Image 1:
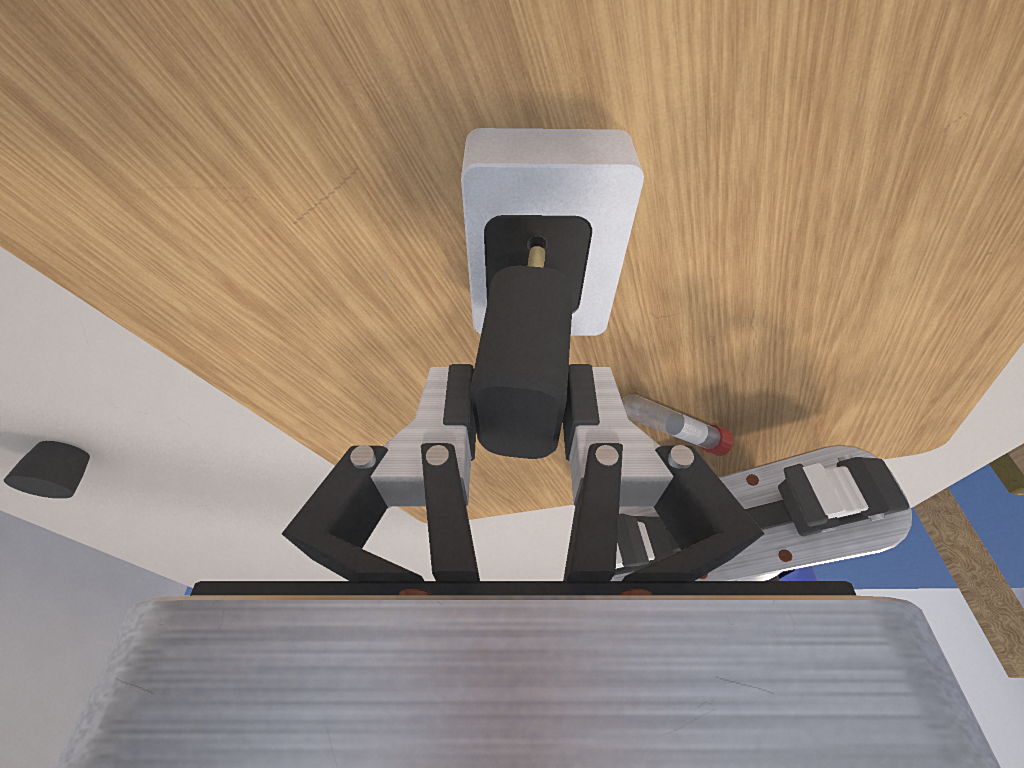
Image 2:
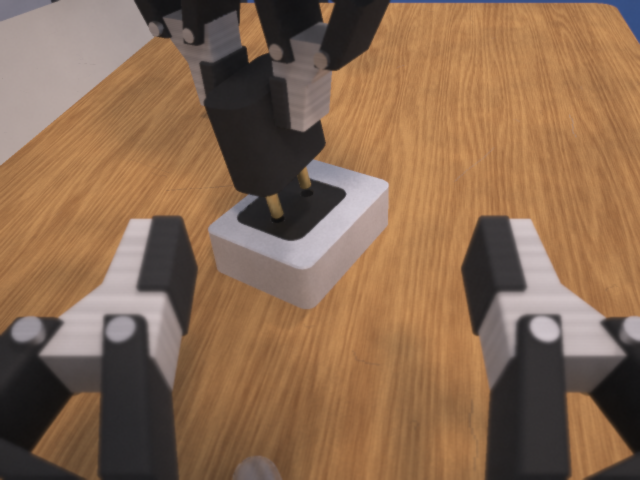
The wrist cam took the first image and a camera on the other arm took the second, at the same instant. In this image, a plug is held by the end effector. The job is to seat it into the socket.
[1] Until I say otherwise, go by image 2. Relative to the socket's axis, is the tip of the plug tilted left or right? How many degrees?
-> right, 9°
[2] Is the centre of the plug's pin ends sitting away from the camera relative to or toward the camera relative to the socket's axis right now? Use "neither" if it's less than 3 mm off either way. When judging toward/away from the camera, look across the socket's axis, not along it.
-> neither
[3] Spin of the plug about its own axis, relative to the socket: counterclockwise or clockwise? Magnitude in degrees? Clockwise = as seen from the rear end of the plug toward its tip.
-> counterclockwise, 1°
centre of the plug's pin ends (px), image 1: x=536, y=276
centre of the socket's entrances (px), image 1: x=535, y=271
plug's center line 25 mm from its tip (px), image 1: x=527, y=342
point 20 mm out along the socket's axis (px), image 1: x=537, y=318
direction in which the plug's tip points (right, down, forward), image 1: [0.12, -0.84, 0.53]
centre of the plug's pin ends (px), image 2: x=292, y=200
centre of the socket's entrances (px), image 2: x=292, y=205
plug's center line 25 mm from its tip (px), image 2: x=275, y=144
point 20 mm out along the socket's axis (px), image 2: x=287, y=159
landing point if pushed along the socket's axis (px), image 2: x=292, y=205
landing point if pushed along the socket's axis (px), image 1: x=536, y=271
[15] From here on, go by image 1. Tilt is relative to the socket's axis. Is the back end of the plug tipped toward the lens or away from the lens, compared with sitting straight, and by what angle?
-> Away from the lens, 4°
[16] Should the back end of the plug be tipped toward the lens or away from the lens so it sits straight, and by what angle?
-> Toward the lens, 4°
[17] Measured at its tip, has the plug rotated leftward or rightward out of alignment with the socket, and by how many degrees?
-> Rightward, 7°
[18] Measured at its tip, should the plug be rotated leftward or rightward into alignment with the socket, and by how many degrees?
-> Leftward, 7°
